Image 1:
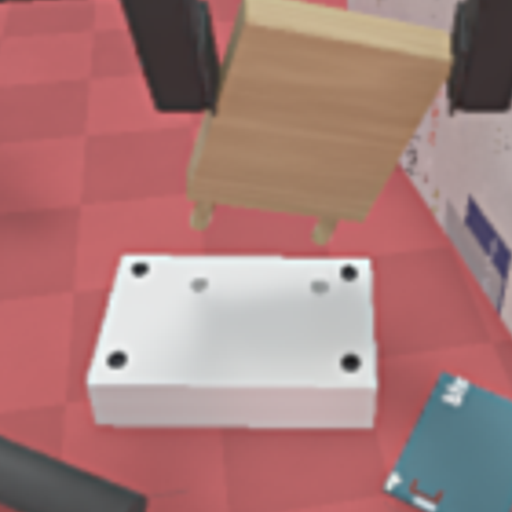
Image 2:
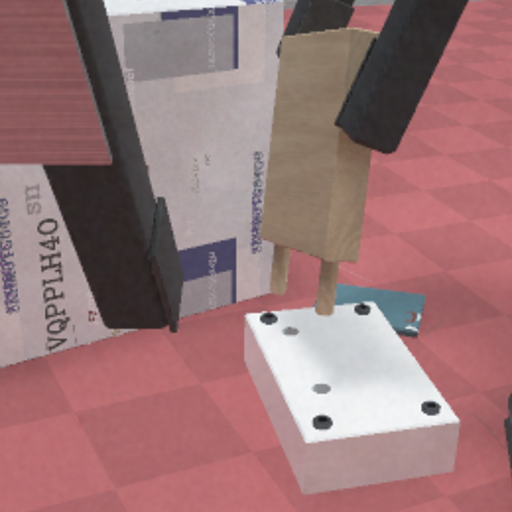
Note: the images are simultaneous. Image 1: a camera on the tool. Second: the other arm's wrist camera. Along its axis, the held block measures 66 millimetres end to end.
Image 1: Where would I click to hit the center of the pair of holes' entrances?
[259, 285]
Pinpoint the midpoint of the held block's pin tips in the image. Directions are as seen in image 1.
[260, 231]
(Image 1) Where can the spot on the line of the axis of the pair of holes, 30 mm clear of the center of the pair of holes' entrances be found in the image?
[255, 192]
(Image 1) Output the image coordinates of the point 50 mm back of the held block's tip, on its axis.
[325, 86]
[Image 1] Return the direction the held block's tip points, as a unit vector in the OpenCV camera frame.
[-0.31, 0.68, 0.67]
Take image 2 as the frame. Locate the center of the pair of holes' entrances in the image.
[305, 358]
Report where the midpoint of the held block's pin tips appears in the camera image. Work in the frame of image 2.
[299, 303]
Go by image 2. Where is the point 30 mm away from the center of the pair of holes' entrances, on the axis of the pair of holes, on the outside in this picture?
[310, 254]
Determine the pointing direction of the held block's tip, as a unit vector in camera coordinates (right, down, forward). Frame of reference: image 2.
[-0.12, 0.98, 0.15]
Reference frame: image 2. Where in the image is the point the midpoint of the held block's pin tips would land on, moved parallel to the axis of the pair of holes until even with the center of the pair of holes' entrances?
[297, 358]
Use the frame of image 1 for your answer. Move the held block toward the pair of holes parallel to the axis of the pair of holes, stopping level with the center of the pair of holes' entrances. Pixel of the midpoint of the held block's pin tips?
[261, 279]
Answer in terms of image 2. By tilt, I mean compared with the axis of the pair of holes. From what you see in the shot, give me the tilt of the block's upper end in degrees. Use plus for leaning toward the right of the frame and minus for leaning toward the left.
4°
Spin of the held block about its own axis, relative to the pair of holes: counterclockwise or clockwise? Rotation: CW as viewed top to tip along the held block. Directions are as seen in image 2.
counterclockwise
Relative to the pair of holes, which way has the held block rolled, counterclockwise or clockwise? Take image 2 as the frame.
counterclockwise
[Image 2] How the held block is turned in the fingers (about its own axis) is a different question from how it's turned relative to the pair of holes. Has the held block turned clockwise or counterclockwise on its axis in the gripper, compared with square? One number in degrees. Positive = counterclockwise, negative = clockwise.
5
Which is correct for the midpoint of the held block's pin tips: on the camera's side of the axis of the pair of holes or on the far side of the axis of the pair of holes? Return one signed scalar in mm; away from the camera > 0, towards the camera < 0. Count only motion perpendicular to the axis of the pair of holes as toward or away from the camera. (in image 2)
-0.1
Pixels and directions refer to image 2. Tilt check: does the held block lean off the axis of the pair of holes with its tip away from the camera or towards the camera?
towards
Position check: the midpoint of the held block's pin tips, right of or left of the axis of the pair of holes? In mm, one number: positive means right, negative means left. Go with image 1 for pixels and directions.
0.7
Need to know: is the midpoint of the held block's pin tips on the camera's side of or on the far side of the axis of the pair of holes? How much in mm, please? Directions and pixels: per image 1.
far side, 2.0 mm
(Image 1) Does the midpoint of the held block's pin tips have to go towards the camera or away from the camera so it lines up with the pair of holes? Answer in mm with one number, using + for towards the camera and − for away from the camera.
2.0
